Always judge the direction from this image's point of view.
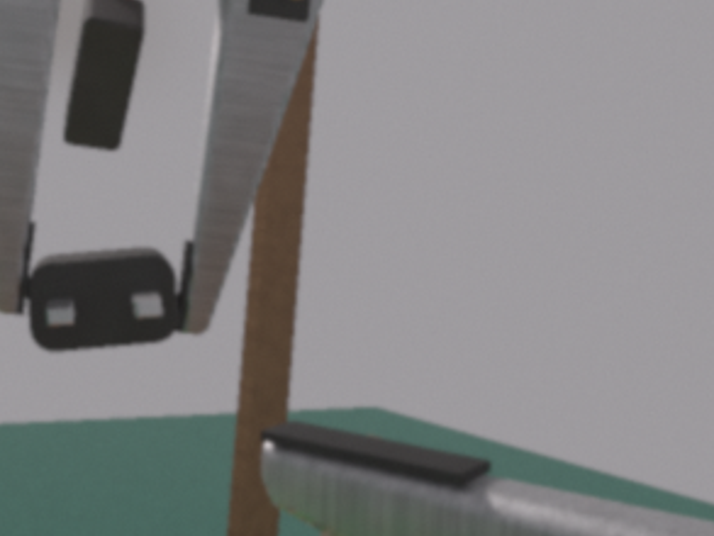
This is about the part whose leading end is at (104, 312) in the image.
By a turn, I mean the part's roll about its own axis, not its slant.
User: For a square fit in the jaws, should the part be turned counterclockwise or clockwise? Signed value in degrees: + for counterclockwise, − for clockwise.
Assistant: -12
